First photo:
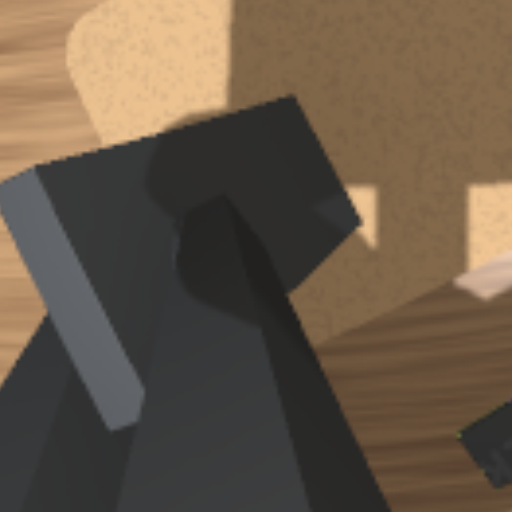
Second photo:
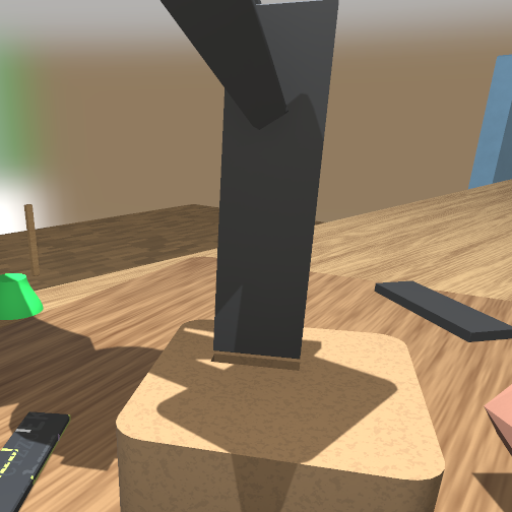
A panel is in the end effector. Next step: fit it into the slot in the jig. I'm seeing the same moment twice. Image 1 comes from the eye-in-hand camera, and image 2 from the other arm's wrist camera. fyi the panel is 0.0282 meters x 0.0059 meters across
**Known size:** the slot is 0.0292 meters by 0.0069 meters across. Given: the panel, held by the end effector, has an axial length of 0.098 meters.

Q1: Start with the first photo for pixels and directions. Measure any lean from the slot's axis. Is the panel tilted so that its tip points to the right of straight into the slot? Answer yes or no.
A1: yes
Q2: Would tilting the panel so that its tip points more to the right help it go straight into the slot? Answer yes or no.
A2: no
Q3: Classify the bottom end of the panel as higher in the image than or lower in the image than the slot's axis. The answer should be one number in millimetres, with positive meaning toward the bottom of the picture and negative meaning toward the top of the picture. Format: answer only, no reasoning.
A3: -1
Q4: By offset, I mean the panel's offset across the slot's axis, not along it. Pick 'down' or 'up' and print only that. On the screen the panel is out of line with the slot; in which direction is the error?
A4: up
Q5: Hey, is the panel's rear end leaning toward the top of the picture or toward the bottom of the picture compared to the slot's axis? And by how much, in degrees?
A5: down, 1°
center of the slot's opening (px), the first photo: x=313, y=167
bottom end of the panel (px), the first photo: x=314, y=165
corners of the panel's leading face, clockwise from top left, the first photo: x=267, y=108, x=293, y=94, x=362, y=222, x=335, y=235
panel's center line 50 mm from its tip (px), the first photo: x=229, y=215
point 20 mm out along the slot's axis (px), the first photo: x=290, y=181
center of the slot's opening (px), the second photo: x=255, y=361
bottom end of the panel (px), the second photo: x=256, y=351
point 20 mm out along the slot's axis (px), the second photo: x=259, y=305
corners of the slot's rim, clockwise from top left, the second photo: x=214, y=353, x=300, y=362, x=299, y=370, x=210, y=361
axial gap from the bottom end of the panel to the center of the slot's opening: 4 mm
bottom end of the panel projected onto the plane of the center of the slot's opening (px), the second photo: x=255, y=363
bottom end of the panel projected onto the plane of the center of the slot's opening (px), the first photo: x=318, y=162
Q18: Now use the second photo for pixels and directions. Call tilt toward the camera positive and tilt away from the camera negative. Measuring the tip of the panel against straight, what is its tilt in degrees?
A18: +3°
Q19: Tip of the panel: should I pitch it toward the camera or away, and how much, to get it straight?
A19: Away, 3°
